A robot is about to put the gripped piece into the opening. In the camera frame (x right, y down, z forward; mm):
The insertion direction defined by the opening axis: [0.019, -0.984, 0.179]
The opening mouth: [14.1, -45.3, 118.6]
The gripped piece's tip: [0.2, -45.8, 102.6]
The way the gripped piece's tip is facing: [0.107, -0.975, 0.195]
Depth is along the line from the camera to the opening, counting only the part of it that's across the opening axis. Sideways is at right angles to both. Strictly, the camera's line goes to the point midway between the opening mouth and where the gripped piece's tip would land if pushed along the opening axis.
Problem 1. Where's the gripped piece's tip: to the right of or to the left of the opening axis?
Left

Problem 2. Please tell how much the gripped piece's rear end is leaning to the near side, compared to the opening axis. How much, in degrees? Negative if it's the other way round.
1

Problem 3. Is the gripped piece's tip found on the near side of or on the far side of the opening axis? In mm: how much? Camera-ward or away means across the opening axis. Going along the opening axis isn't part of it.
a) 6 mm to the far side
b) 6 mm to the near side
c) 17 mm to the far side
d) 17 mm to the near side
d

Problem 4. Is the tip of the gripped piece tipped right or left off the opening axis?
Right
